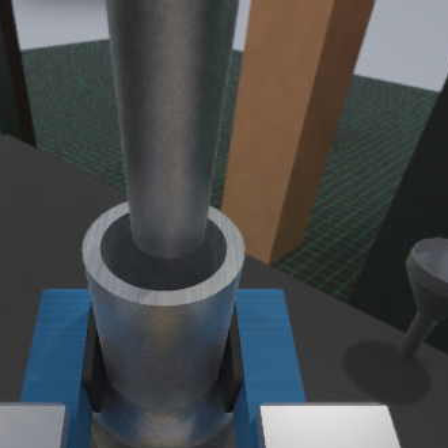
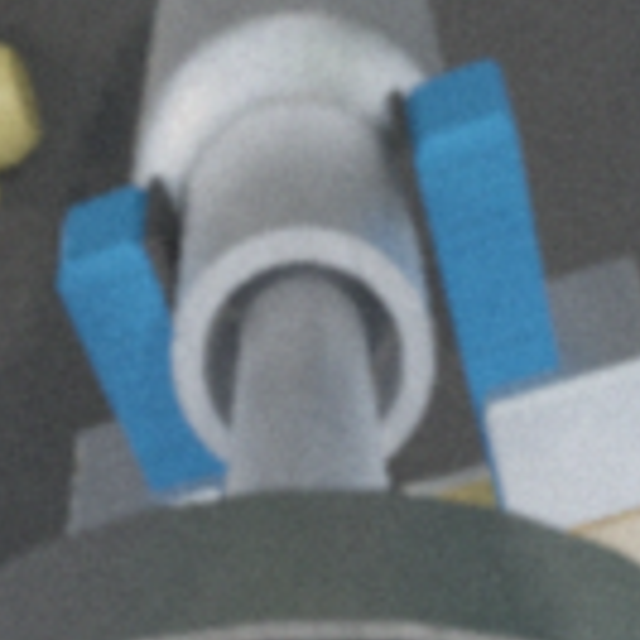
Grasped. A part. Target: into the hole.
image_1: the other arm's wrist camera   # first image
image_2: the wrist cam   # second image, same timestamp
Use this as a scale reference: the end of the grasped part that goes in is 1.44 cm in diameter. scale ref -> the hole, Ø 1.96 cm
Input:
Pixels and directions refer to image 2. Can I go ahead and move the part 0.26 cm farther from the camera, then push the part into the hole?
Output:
Yes. It's already straight, so go ahead.
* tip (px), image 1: (168, 233)
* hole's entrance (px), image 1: (163, 244)
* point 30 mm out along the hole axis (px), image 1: (165, 8)
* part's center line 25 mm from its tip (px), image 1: (171, 54)
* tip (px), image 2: (302, 340)
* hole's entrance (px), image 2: (303, 366)
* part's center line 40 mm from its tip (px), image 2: (309, 579)
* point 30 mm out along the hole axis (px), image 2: (308, 537)
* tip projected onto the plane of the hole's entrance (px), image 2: (302, 339)
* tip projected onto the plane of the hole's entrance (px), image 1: (168, 233)

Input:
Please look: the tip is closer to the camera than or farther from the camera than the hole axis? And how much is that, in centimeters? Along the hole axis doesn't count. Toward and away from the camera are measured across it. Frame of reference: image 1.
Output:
farther, 0.25 cm

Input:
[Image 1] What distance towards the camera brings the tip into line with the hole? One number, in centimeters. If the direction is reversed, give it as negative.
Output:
0.25
